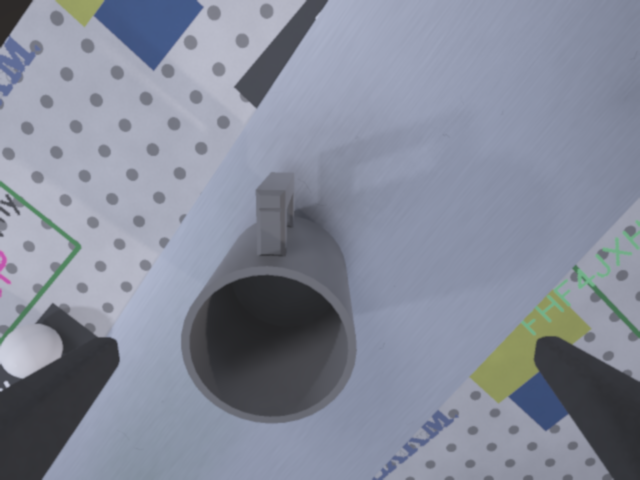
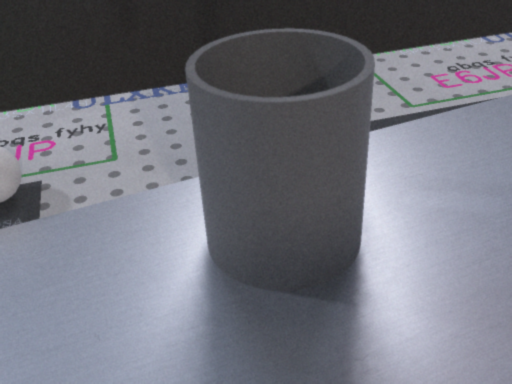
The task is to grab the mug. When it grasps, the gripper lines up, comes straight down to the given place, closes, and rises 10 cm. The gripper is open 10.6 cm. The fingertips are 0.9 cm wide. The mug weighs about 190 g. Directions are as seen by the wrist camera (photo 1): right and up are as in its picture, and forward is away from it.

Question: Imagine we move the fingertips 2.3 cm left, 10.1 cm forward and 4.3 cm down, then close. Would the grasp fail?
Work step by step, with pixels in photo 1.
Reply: Open fingertips: (167, 387) and (386, 387)
Their height above the table: 6.4 cm
Way in: clear.
The fingers overlap it by 2.3 cm from their tips.
They meet a corner or a slope.
That's too steep for friction to hold.
Answer: Yes.

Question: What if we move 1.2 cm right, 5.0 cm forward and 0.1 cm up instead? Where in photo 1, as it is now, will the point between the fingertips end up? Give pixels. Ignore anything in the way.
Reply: (355, 313)

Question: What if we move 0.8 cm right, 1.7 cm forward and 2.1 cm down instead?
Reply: (351, 409)

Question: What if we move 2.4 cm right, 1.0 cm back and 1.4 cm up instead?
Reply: (428, 300)

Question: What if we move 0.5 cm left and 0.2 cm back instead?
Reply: (306, 352)
